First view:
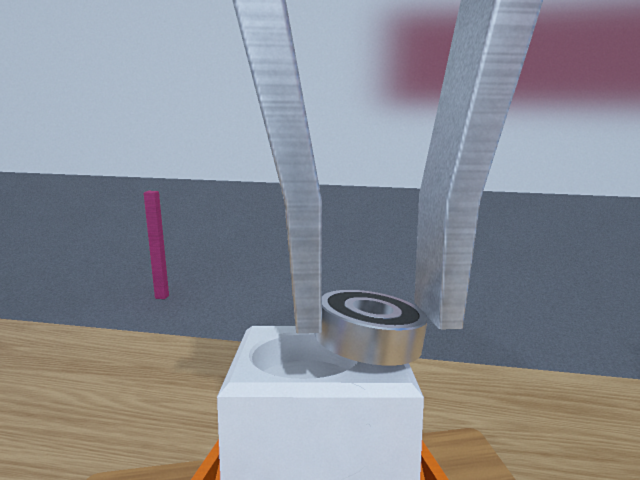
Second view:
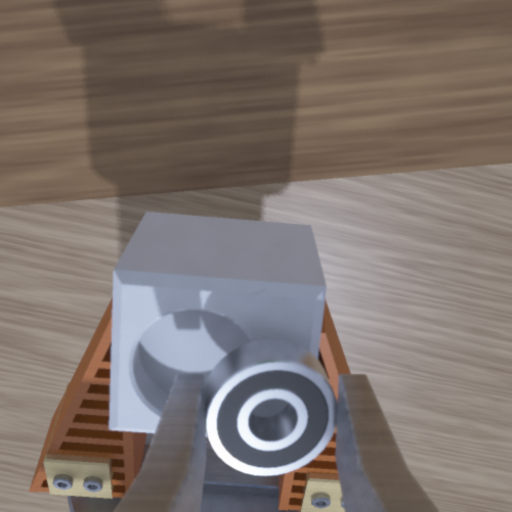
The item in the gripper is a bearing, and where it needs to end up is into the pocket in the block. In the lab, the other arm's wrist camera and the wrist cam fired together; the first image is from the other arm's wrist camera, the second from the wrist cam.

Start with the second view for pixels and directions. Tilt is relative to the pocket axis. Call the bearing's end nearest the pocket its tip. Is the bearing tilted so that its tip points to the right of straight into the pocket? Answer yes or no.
no
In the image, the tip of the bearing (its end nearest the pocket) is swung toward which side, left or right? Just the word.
left
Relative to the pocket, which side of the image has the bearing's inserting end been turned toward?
Left
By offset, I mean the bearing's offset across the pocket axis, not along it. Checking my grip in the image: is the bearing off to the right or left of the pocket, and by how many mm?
Right, 14 mm
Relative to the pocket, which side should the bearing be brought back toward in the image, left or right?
Left
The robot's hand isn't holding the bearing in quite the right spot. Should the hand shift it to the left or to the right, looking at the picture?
It should shift it to the left.
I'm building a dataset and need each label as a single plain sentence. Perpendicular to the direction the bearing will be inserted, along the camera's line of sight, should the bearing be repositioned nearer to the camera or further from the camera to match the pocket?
It should be repositioned nearer to the camera.
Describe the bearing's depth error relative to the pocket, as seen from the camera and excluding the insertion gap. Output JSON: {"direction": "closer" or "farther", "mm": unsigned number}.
{"direction": "farther", "mm": 2}
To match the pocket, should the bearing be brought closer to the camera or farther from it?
Closer
